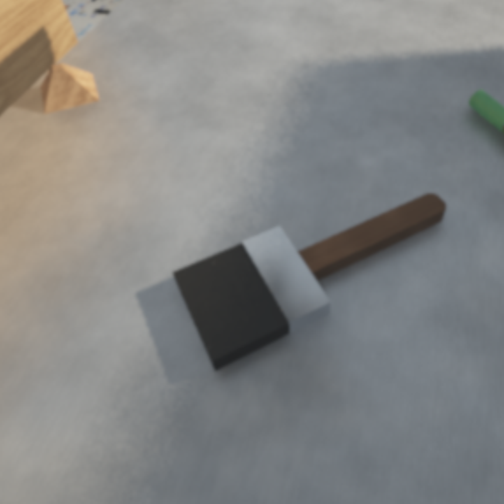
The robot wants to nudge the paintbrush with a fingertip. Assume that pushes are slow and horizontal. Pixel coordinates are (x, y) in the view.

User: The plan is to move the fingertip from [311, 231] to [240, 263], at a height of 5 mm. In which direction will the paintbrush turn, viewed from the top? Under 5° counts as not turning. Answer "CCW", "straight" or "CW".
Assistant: CCW
